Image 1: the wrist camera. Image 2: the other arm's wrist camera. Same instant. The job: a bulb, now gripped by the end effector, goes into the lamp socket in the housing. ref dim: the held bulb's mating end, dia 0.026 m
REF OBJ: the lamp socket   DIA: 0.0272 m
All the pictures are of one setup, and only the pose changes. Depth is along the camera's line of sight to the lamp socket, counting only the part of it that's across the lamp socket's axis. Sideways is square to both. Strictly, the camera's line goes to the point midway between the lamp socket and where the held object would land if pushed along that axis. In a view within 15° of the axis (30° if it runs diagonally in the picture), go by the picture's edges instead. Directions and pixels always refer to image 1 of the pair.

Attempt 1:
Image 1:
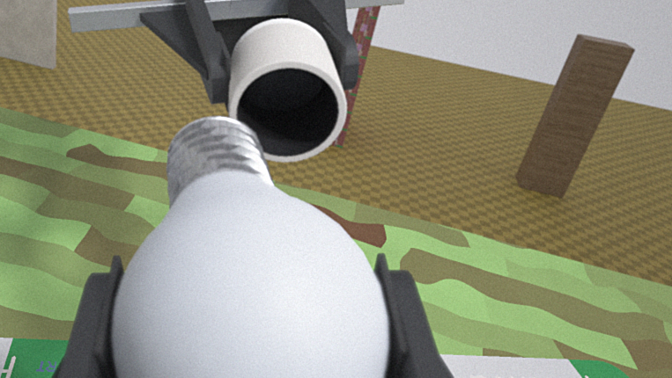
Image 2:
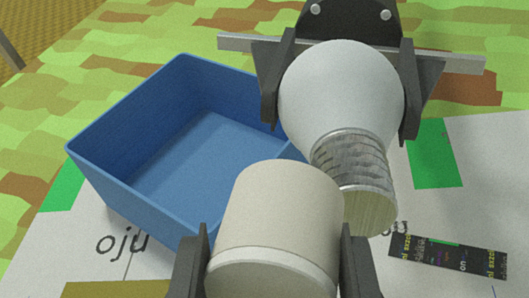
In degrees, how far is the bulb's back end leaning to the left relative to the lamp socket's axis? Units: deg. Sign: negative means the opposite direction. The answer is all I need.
-9

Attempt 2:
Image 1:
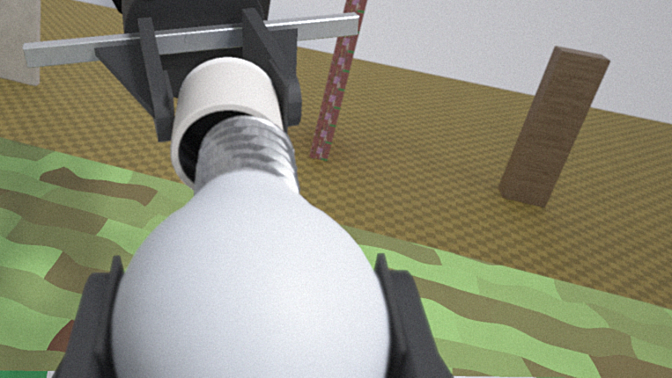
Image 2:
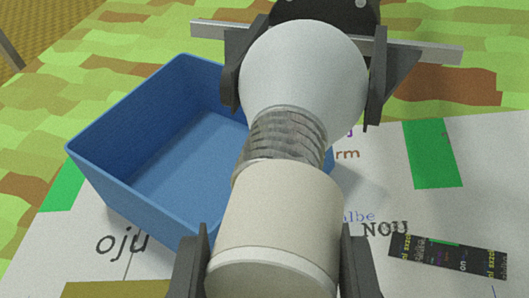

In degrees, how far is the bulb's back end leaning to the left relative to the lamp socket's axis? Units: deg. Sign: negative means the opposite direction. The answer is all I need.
+2

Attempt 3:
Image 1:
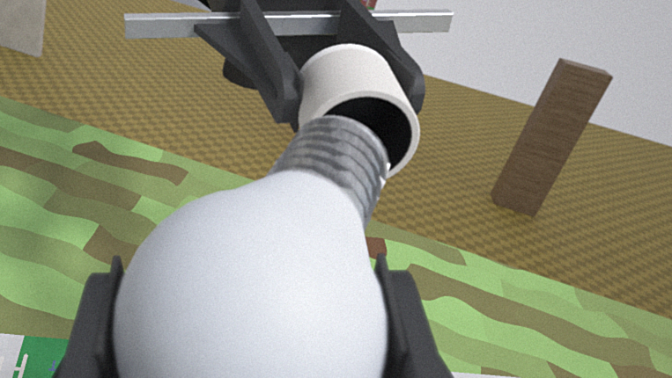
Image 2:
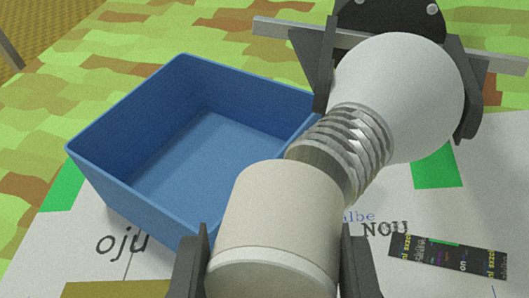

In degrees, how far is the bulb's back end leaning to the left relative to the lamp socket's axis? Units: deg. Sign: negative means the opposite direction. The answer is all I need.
+25

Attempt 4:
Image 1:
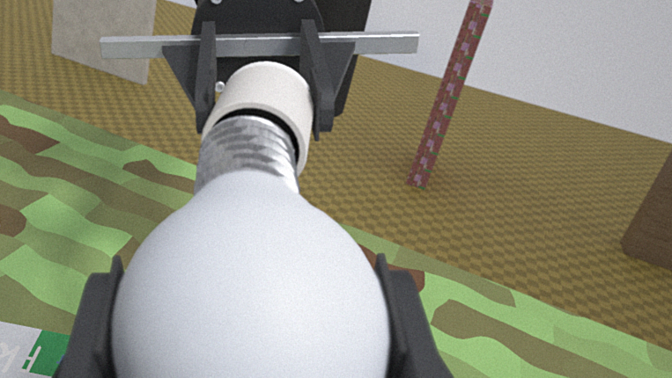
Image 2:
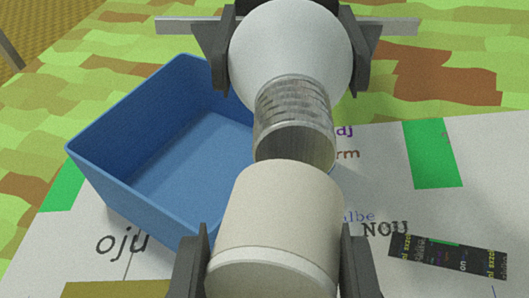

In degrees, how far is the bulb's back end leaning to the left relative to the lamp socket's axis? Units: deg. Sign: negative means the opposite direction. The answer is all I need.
-11

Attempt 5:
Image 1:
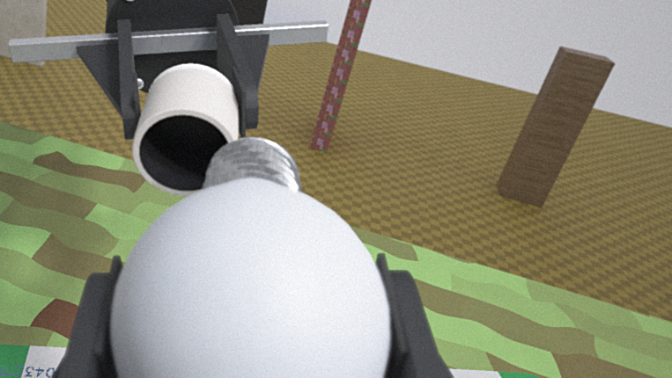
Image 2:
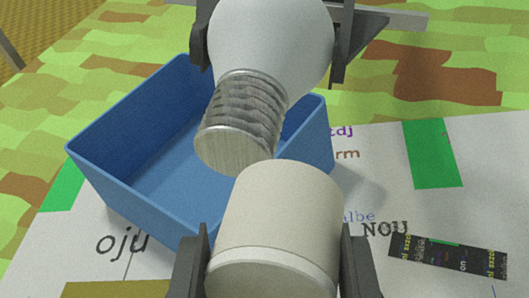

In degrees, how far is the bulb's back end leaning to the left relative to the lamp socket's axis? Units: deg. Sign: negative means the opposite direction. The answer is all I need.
+2
